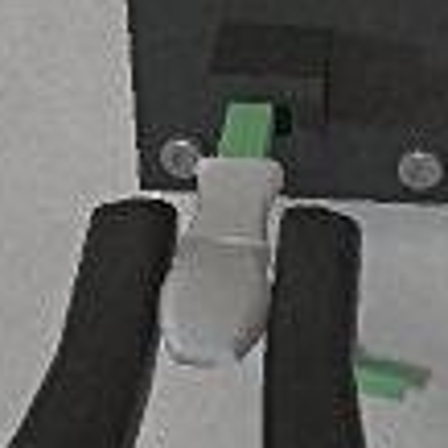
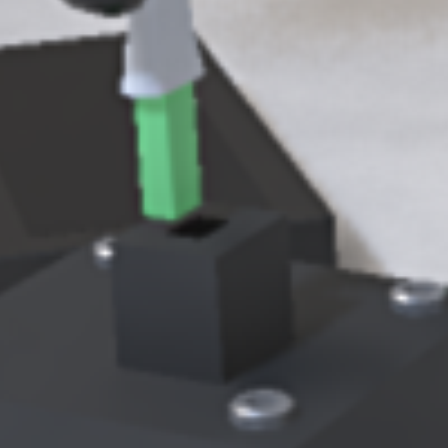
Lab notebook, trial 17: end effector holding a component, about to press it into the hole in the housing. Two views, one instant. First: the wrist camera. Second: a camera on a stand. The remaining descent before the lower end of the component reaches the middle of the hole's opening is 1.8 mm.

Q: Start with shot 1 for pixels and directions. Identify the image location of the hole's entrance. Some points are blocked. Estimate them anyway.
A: [266, 120]
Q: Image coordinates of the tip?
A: [251, 116]
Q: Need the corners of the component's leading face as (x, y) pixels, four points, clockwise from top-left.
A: [229, 101], [273, 103], [273, 130], [229, 128]
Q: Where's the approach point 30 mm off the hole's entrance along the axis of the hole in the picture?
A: [235, 295]
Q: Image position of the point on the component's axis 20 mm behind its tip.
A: [229, 227]
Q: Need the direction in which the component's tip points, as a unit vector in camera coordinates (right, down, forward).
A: [-0.01, -0.59, 0.81]
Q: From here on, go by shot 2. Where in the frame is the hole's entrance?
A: [198, 227]
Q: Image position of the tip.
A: [172, 209]
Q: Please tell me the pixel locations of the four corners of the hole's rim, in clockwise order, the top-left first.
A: [163, 234], [195, 215], [233, 220], [201, 240]
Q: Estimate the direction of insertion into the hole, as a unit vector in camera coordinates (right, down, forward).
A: [0.07, 0.96, 0.26]
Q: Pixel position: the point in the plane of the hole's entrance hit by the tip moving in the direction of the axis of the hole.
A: [174, 230]
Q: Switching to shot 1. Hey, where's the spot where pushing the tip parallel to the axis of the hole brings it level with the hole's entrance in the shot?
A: [253, 106]
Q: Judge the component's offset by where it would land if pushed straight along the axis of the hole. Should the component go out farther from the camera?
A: Yes
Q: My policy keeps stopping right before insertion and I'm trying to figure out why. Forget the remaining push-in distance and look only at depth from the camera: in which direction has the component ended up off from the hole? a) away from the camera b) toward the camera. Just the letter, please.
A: b
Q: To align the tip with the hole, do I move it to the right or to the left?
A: Right
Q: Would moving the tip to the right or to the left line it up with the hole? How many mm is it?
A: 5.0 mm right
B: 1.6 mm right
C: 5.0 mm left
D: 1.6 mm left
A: B
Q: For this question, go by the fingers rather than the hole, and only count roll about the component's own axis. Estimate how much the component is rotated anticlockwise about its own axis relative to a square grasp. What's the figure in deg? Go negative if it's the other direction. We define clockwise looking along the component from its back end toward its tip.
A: 0.0
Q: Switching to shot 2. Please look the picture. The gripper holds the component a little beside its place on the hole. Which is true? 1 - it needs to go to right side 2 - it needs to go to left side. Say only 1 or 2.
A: 1
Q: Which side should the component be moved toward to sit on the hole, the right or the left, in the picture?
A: right
